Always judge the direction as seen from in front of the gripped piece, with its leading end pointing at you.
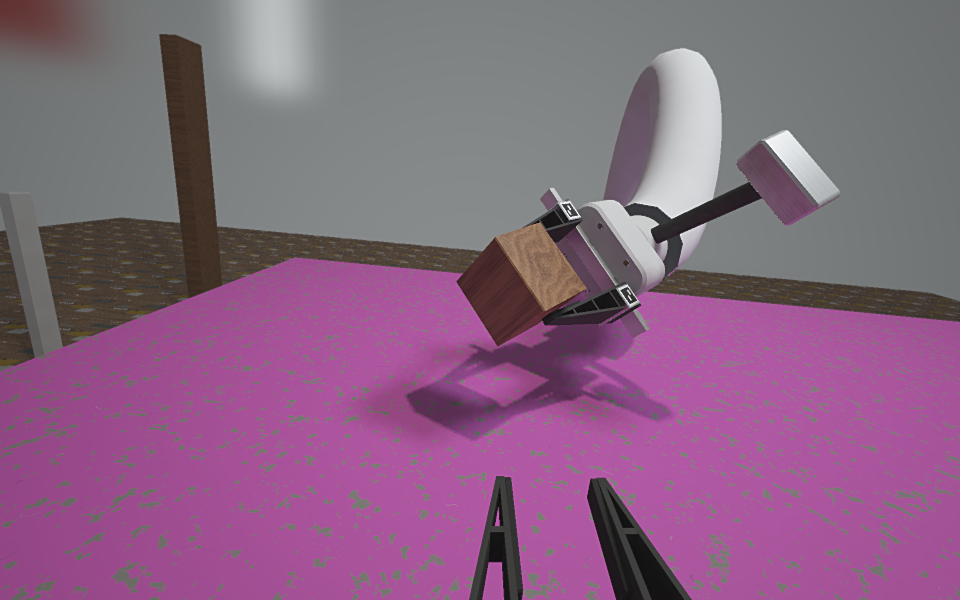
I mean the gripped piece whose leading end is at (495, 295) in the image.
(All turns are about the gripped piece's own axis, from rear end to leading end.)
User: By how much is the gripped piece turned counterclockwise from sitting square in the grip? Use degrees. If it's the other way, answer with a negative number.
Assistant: 0
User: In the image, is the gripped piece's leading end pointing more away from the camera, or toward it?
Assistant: toward
